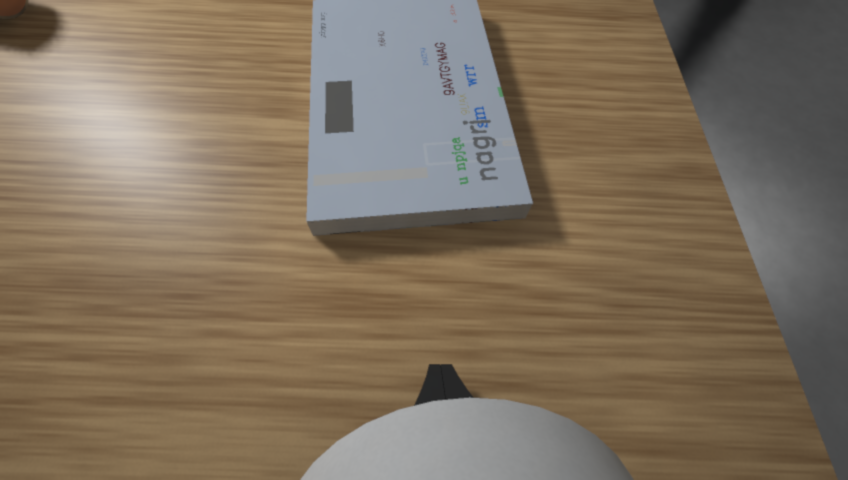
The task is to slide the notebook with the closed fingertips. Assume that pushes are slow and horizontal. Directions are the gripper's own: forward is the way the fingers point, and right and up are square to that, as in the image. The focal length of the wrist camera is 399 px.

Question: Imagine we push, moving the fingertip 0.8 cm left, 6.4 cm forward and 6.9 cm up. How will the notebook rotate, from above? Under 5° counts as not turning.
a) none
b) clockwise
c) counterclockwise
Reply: a

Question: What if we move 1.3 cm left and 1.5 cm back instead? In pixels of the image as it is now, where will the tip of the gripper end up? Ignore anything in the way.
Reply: [401, 398]
